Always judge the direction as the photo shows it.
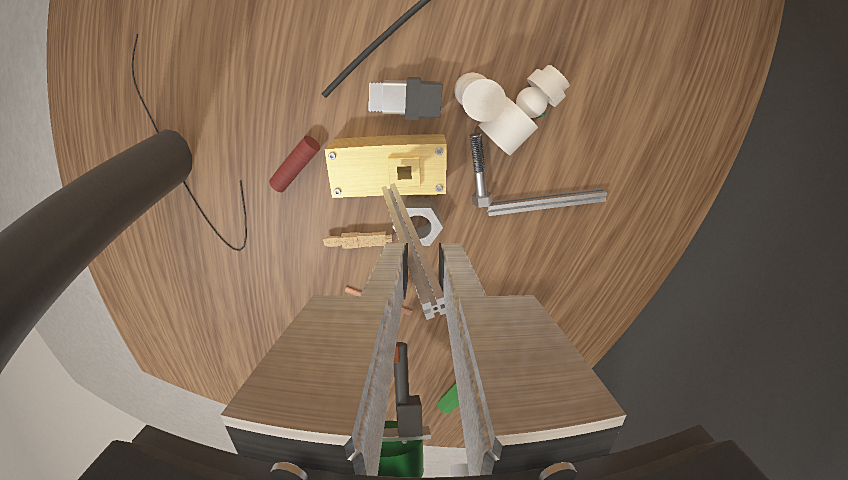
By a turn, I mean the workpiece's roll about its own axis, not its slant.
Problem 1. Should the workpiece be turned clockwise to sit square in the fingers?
yes
